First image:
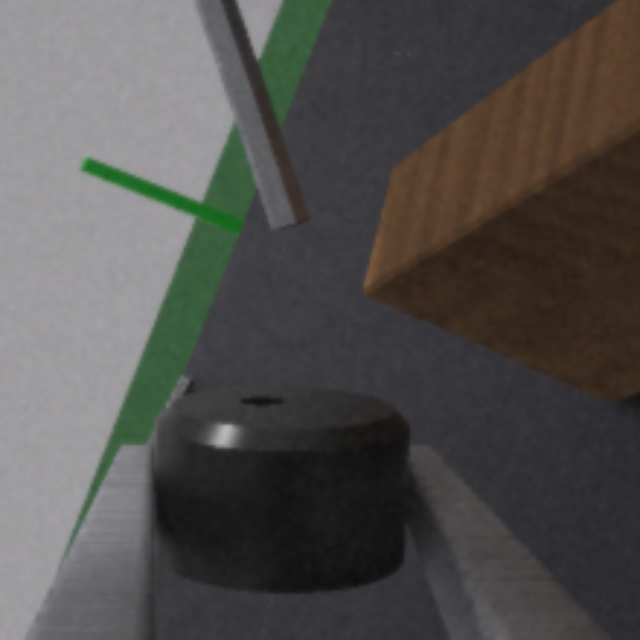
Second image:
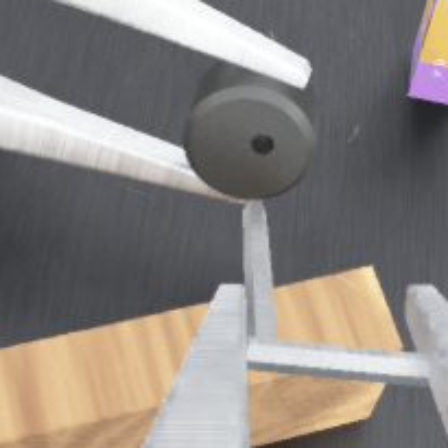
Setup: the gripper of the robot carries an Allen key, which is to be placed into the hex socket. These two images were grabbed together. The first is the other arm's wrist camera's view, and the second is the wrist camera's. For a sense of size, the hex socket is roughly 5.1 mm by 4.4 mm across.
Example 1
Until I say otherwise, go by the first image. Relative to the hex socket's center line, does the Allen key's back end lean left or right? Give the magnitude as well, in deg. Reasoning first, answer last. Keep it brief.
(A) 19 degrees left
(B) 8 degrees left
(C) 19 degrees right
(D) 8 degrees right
Leading end at (291, 225)
20 mm back along its center line: (230, 43)
If it were straight, that would be at (292, 34)
The difference has a component of 62.8 px left
At about 9.71 px/mm, that's 62.8 / 9.71 = 6.5 mm
Its back end leans asin(6.5 / 20) = 19° that way, so its leading end points right
=> A
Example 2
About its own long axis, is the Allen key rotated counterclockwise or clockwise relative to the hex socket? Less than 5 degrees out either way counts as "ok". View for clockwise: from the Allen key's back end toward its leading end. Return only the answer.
Counterclockwise
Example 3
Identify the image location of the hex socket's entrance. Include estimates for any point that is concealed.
(261, 401)
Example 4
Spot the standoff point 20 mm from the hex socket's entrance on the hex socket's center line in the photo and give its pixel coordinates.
(264, 211)
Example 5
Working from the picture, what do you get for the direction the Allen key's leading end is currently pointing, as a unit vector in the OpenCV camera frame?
[0.32, 0.92, 0.22]
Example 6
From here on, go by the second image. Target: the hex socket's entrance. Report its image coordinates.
(262, 144)
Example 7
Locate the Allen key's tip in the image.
(254, 211)
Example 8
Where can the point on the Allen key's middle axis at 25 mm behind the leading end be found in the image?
(257, 256)
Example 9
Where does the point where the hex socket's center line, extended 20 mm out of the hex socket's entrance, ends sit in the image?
(253, 201)
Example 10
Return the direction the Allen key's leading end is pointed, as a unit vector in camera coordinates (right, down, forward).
[-0.01, -0.35, 0.93]
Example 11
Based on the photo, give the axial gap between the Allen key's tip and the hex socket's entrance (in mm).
18.5
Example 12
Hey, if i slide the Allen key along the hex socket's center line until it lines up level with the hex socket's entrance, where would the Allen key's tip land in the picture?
(262, 157)
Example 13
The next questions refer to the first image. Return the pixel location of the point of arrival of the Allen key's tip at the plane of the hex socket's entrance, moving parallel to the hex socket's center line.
(288, 399)
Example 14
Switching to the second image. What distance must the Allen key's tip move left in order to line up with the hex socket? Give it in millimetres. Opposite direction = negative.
0.4
